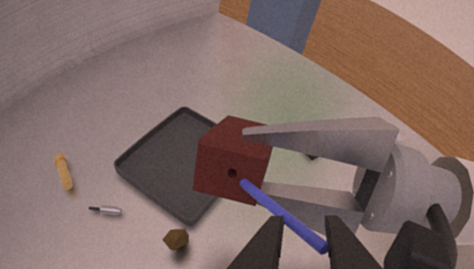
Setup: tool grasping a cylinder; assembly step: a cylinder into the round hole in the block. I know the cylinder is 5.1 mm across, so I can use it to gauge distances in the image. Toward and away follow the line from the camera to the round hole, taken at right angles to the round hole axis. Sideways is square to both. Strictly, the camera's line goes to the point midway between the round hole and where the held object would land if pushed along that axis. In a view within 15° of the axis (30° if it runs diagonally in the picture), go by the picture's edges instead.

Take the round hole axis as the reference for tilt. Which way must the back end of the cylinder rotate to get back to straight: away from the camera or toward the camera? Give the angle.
Away from the camera, 20.0°
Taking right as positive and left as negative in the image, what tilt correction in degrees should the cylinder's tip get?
28.5°
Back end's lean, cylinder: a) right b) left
a
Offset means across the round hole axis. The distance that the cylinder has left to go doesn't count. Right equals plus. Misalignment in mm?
8.2 mm
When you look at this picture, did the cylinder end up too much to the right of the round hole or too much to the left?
right
